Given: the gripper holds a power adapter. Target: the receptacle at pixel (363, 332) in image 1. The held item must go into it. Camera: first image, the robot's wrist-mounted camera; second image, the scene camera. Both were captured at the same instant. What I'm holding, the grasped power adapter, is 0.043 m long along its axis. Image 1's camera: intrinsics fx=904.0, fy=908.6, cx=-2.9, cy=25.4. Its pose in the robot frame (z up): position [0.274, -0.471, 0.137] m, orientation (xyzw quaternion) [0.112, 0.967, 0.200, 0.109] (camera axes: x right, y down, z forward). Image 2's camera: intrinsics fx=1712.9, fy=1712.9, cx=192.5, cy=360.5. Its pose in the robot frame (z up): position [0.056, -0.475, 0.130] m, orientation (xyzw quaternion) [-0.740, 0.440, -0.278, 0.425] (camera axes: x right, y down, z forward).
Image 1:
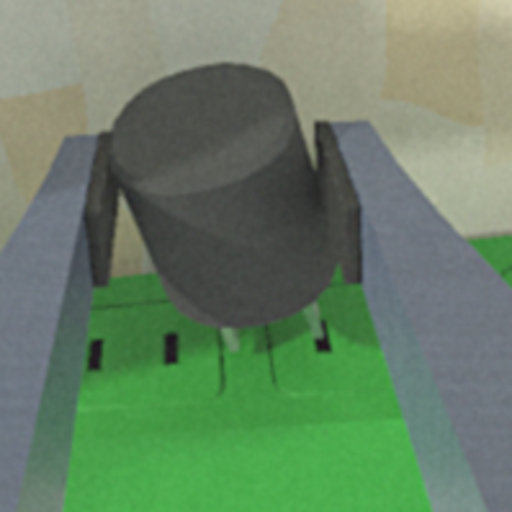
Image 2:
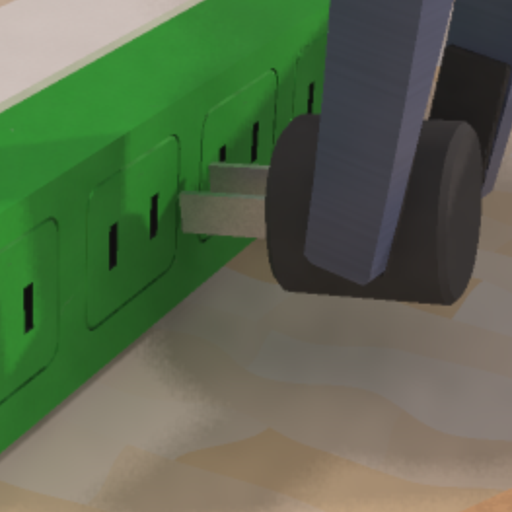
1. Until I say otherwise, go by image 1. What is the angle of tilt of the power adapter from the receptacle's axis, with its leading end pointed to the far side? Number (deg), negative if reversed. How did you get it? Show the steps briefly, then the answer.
If it were straight, the power adapter would be seen about 48° from end-on
It's seen about 41° from end-on
Its tail end leans 48 - 41 = 7° to the near side, so its leading end points to the far side
Final answer: 7

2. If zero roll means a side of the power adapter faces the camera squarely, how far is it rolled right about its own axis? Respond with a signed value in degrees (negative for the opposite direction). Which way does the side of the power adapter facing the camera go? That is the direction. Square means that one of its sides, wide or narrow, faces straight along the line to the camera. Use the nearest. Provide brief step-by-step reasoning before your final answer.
Across its leading end, its midline runs from x=229, y=337 to x=320, y=321
Square to the camera, that would run from x=230, y=342 to x=318, y=316
So it's rolled about 9° left
Final answer: -9
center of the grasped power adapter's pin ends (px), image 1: x=274, y=329
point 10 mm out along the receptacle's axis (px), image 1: x=356, y=281
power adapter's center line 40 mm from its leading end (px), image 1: x=201, y=133
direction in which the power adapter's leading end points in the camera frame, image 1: [0.38, 0.81, 0.44]
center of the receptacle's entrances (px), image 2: x=134, y=231
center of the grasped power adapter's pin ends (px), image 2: x=195, y=196
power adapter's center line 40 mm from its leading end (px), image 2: x=446, y=213
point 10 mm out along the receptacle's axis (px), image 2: x=192, y=245
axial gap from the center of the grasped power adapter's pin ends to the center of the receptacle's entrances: 3.6 mm
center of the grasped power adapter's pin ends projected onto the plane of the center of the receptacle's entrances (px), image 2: x=174, y=191
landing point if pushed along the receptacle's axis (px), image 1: x=277, y=347

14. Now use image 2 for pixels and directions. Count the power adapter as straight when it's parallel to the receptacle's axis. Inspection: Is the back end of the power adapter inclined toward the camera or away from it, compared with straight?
The back end is inclined 3° away from the camera.

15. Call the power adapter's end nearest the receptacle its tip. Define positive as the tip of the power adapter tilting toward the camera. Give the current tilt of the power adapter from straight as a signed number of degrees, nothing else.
3
